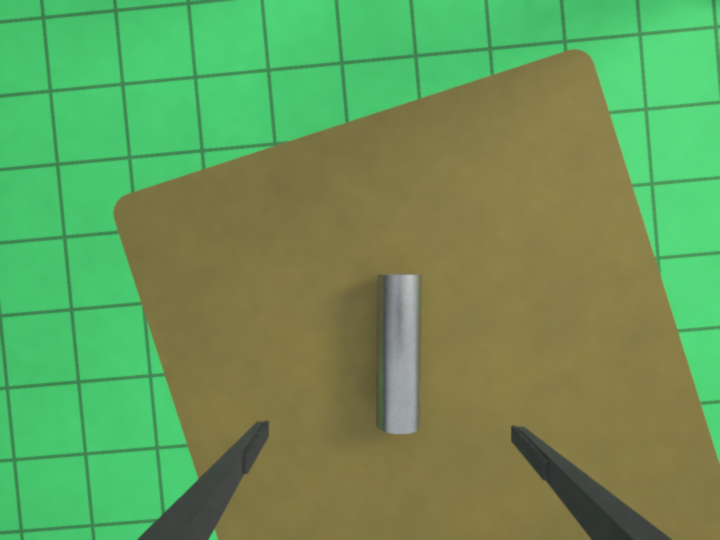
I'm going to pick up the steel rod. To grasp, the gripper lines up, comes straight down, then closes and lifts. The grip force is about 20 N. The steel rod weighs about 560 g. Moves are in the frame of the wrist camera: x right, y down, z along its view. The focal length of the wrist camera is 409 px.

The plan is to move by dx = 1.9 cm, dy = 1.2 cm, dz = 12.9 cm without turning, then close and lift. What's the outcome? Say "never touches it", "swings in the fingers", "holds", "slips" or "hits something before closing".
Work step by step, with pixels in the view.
Open fingertips: (337, 375) and (470, 377)
Their height above the table: 0.5 cm
Way in: clear.
The fingers overlap it by 2.5 cm from their tips.
Width at the pads: 2.9 cm
Once gripped, the pads press on it head-on.
Weight: about 560 g
Center of mass: (398, 349), 2.0 cm horizontally from the middle of where it's gripped
The pads can hold that.
Answer: holds
